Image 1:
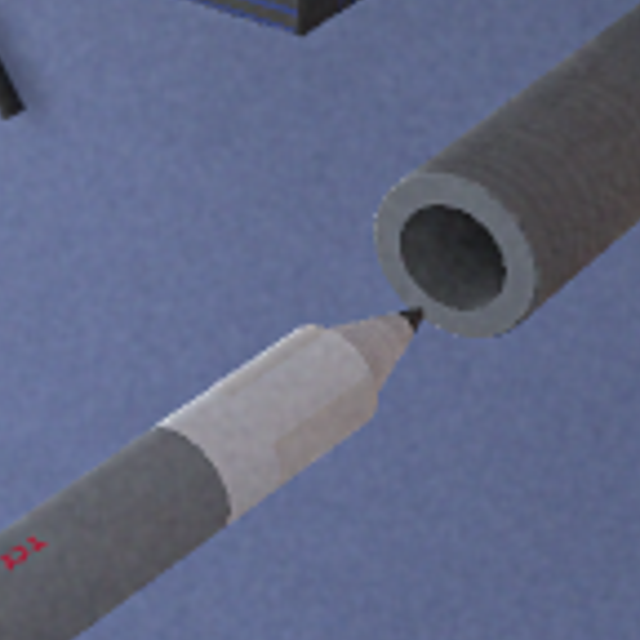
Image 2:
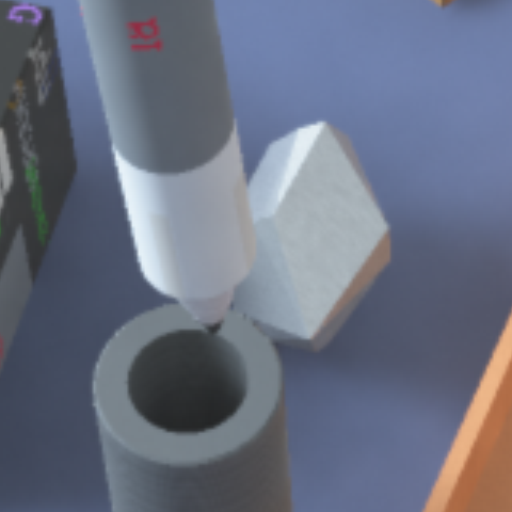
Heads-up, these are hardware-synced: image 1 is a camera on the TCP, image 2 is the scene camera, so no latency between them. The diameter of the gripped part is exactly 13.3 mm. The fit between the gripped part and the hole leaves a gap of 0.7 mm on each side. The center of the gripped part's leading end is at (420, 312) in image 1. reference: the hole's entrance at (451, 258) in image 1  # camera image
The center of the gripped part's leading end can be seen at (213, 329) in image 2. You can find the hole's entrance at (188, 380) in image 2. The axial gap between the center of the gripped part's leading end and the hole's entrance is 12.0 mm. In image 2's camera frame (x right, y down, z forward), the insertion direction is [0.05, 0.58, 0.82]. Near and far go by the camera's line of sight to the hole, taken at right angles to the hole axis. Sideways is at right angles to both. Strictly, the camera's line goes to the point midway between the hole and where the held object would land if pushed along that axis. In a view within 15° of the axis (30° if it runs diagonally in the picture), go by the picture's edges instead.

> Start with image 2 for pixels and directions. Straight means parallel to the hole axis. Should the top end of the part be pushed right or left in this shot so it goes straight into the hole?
Right.
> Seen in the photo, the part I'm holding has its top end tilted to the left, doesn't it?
Yes
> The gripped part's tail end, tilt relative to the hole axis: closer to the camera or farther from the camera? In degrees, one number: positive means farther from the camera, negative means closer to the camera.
1.3
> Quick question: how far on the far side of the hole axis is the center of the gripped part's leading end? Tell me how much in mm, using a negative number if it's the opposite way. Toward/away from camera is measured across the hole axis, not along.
-1
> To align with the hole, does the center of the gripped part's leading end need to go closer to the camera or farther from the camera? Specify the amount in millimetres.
1 mm farther
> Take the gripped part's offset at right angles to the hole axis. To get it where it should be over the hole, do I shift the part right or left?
left
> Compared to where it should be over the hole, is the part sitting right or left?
right
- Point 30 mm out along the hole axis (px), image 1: (298, 380)
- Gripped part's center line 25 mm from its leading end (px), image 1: (276, 414)
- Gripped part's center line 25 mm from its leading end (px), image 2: (188, 204)
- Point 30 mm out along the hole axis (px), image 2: (171, 240)
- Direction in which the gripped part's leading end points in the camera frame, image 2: [0.11, 0.59, 0.80]
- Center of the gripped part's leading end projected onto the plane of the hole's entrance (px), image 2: (219, 382)
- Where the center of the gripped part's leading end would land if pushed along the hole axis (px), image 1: (478, 265)
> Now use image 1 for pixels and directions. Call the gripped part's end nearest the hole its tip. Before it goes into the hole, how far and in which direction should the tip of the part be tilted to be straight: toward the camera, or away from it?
1.9° away from the camera
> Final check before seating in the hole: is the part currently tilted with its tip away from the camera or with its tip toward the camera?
It is tilted with its tip 1.9° toward the camera.
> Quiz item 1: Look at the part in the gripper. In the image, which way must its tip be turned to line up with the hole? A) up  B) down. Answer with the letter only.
A
